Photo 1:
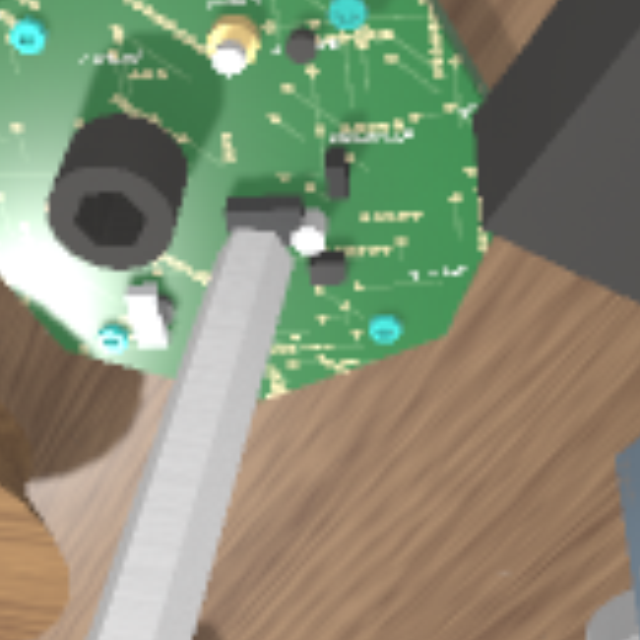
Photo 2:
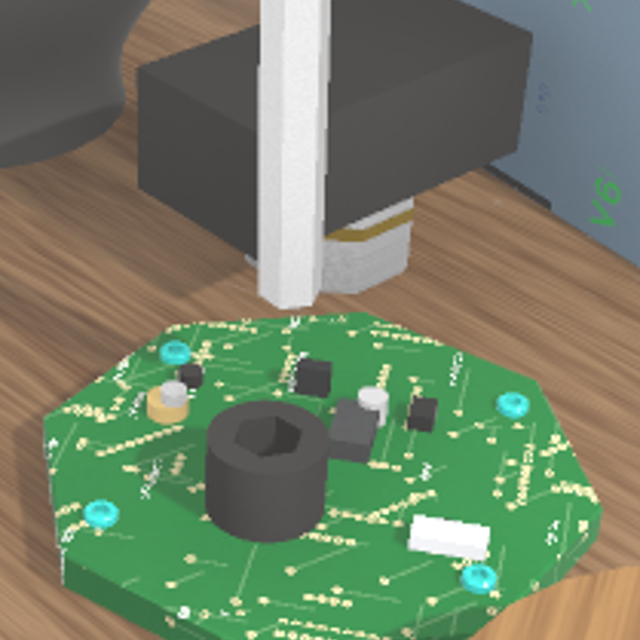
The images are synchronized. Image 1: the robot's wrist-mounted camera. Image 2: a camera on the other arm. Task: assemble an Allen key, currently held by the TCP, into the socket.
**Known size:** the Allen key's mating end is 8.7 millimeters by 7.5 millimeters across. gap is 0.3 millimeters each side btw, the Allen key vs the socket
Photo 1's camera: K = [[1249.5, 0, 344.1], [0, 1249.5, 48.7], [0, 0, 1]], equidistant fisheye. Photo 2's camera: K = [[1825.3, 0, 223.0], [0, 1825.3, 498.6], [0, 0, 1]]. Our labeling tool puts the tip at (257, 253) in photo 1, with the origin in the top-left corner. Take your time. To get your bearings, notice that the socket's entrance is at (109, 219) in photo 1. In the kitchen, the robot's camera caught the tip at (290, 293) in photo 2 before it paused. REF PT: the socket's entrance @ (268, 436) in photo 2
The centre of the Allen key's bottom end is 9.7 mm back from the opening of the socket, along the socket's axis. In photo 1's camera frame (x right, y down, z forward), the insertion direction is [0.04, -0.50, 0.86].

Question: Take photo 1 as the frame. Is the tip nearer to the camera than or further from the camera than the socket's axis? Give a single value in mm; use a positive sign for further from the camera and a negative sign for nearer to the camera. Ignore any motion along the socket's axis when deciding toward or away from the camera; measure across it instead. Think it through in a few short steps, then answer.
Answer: Photo 1: tip at (257, 253), socket at (109, 219)
Photo 2: tip at (290, 293), socket at (268, 436)
Let g be the gap along the axis, d the offset away from photo 1's camera, and s the offset to the right in photo 1
s ≈ 17.7 mm
In photo 1 it looks -1.4 mm out along the axis: 0.64 g + 0.76 d - 0.07 s = -1.4
In photo 2 it looks 19.4 mm out along the axis: 0.8 g - 0.31 d + 0.51 s = 19.4
Solving: g = 9.7 mm, d = -8.4 mm
Answer: -8.4
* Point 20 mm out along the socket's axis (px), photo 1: (75, 330)
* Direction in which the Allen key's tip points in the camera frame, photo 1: [0.14, -0.49, 0.86]
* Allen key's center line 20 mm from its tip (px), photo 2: (292, 168)
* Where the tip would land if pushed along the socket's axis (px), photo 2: (286, 353)
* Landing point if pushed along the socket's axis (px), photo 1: (265, 201)
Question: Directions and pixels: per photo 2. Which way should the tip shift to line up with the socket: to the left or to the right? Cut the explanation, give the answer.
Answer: Left
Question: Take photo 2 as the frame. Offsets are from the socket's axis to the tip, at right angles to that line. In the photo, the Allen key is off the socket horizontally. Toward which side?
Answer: The right side
